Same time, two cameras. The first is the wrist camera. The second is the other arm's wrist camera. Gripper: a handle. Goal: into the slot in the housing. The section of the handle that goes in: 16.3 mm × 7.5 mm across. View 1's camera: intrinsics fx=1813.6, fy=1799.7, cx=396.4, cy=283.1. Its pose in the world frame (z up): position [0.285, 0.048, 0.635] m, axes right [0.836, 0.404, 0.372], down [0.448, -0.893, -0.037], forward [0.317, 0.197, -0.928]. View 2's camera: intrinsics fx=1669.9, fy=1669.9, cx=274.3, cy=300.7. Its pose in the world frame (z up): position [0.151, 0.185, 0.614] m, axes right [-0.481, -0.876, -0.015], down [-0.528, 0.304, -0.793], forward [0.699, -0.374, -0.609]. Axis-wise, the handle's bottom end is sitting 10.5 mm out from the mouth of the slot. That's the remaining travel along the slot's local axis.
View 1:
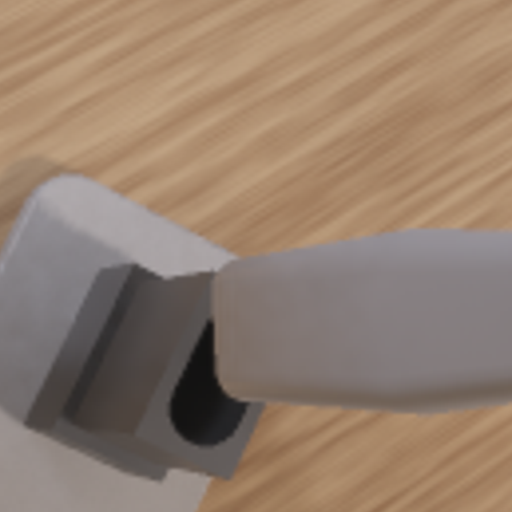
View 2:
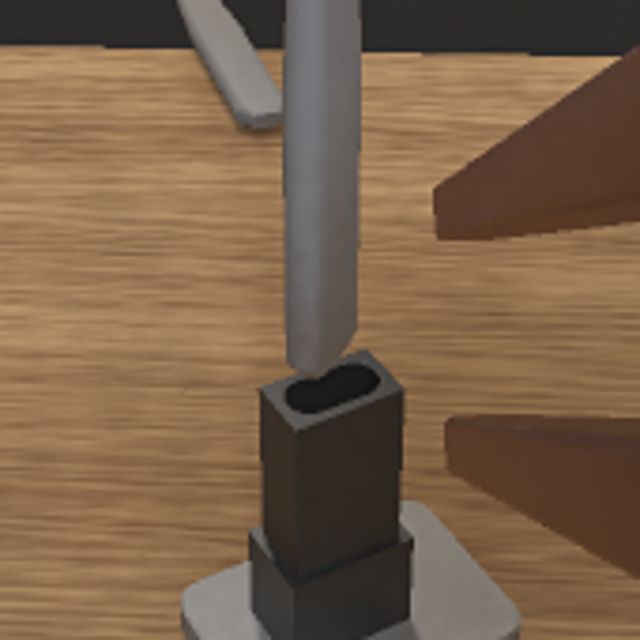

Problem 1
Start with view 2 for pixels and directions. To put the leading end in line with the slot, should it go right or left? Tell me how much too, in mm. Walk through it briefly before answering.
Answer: Leading end at [321, 361], slot at [331, 388]
Gap along the axis ≈ 10.5 mm
Pushed straight in, it lands at [321, 408]
Its miss has a component of 10.2 px left
Scale that way ≈ 5.77 px/mm
Offset = 10.2 / 5.77 = 1.8 mm
Answer: right, 1.8 mm
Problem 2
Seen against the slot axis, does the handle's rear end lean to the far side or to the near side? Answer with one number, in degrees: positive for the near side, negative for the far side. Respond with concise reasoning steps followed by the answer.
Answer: If it were straight, the handle would be seen about 50° from end-on
It's seen about 50° from end-on
Its rear end leans 50 - 50 = 0°
Answer: 0
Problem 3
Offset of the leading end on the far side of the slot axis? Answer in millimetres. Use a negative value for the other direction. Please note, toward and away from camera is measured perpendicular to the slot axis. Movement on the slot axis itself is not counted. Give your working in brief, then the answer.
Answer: View 2: leading end at [321, 361], slot at [331, 388]
View 1: leading end at [235, 330], slot at [221, 375]
Let g be the gap along the axis, d the offset away from view 2's camera, and s the offset to the right in view 2
s ≈ -1.8 mm
In view 2 it looks 4.5 mm out along the axis: 0.76 g + 0.65 d = 4.5
In view 1 it looks -5.3 mm across the axis (down is positive): 0.81 d + 0.59 s = -5.3
Solving: g = 10.4 mm, d = -5.2 mm
Answer: -5.2
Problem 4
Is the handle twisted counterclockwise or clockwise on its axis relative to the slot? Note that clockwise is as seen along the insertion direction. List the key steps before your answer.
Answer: Across its leading end, its midline runs from [310, 356] to [333, 365]
Matched to the slot, that would run from [315, 353] to [328, 368]
So it's rolled about 30° counterclockwise
Answer: counterclockwise
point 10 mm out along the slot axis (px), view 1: [246, 376]
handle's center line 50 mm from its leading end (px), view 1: [397, 322]
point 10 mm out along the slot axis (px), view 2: [332, 343]
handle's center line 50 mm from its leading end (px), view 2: [322, 104]
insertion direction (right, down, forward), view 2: [0.02, 0.79, 0.61]
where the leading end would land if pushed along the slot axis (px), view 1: [210, 331]
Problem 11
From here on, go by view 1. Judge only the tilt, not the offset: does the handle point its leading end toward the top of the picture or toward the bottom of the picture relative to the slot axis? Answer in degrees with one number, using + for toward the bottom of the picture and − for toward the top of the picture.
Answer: 0
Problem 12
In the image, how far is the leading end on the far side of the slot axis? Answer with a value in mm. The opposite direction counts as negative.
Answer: -1.4
